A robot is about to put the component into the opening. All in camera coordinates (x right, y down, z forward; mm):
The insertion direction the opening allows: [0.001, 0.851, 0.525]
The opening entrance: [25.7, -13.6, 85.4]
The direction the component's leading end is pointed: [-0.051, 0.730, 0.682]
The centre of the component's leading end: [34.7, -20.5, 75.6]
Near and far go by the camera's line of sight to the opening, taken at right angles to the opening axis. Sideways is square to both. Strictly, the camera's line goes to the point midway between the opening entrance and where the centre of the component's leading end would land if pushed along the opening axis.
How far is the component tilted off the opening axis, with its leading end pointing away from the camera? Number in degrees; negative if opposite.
10

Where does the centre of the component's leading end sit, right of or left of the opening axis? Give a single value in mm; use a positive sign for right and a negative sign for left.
10.1

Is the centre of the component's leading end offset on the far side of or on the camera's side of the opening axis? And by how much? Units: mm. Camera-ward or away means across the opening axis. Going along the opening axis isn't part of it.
Camera's side, 1.1 mm

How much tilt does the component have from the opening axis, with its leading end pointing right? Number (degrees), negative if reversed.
-7
